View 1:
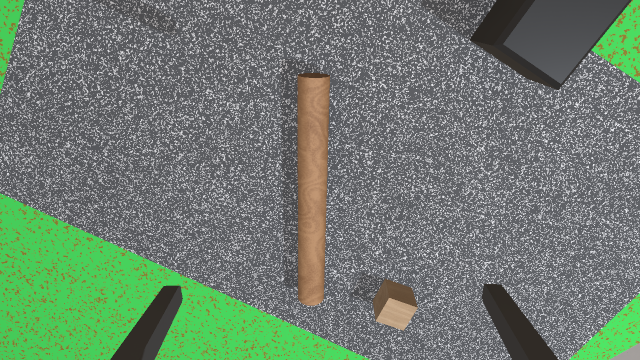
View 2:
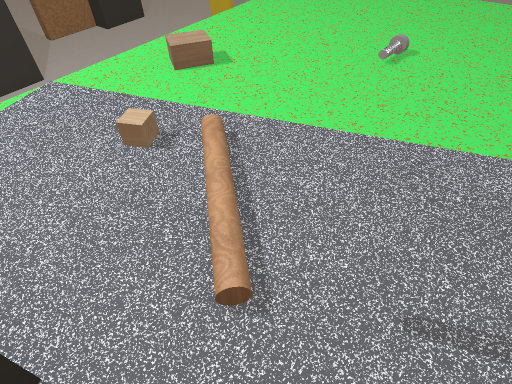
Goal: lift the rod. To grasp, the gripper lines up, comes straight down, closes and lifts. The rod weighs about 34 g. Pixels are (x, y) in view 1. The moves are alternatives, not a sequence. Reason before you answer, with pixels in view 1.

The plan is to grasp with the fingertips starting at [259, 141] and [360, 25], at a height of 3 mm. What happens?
Way in: clear.
The fingers overlap it by 17 mm from their tips.
They meet a corner or a slope.
That's too steep for friction to hold.
Answer: It slips out as the fingers close.

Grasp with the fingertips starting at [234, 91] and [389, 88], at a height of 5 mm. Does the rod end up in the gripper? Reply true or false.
Way in: clear.
The fingers overlap it by 16 mm from their tips.
Width at the pads: 19 mm
Once gripped, the pads press on it head-on.
Weight: about 34 g
Center of mass: [312, 198], 76 mm horizontally from the middle of where it's gripped
The pads can hold that.
Answer: true

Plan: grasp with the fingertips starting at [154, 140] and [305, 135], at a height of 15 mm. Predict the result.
Way in: a finger hits the rod at [311, 141].
Answer: A finger hits the rod on the way in.

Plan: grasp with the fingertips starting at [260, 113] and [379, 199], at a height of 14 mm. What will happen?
Way in: clear.
The fingers overlap it by 6 mm from their tips.
They meet a corner or a slope.
That's too steep for friction to hold.
Answer: It slips out of the fingers as they lift.

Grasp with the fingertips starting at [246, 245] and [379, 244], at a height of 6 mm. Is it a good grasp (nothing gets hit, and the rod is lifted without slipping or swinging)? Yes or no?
Way in: clear.
The fingers overlap it by 14 mm from their tips.
Width at the pads: 20 mm
Once gripped, the pads press on it head-on.
Weight: about 34 g
Center of mass: [312, 198], 41 mm horizontally from the middle of where it's gripped
The pads can hold that.
Answer: Yes

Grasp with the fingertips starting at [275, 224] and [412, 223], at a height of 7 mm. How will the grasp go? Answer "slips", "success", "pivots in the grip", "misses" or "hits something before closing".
Way in: clear.
The fingers overlap it by 13 mm from their tips.
Width at the pads: 20 mm
Once gripped, the pads press on it about 5° from head-on.
Weight: about 34 g
Center of mass: [312, 198], 22 mm horizontally from the middle of where it's gripped
The pads can hold that.
Answer: success
